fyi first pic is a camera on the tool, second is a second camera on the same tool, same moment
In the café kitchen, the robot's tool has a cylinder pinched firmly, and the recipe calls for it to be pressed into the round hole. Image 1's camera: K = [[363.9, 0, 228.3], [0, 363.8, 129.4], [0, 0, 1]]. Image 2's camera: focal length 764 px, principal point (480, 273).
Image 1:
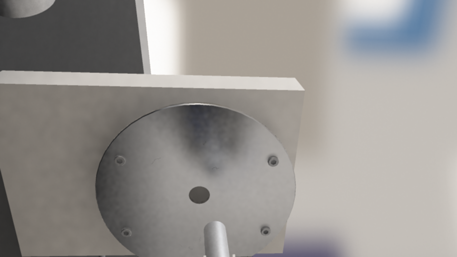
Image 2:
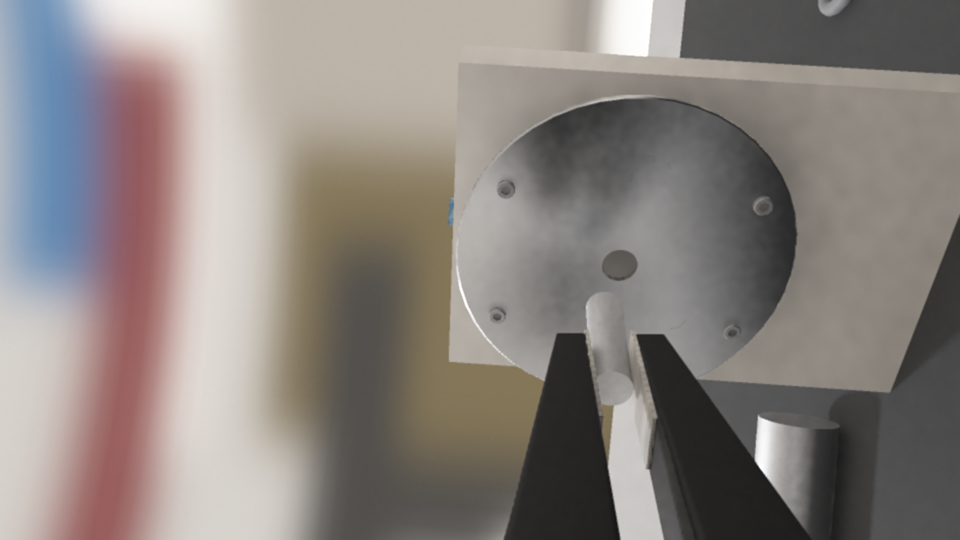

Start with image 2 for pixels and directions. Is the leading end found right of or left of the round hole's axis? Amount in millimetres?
Left, 6 mm
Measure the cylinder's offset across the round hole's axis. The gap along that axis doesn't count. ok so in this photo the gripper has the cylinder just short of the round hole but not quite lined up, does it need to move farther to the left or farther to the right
farther to the right
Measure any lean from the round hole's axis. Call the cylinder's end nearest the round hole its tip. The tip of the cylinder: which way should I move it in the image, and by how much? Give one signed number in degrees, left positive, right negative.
2°
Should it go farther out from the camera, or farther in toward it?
Farther out from the camera, 2 mm.
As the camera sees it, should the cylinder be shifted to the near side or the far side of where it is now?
the far side
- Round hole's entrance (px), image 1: (199, 195)
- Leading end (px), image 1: (214, 229)
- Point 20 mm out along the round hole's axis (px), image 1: (199, 222)
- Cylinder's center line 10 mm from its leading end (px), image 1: (216, 246)
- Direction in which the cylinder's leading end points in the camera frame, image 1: [-0.10, -0.42, 0.90]
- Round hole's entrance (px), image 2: (619, 265)
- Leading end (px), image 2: (604, 307)
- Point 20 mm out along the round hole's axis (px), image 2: (627, 302)
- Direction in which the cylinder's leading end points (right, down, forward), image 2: [0.09, -0.49, 0.87]
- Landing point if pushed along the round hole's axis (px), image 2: (596, 262)
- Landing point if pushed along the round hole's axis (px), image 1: (213, 196)
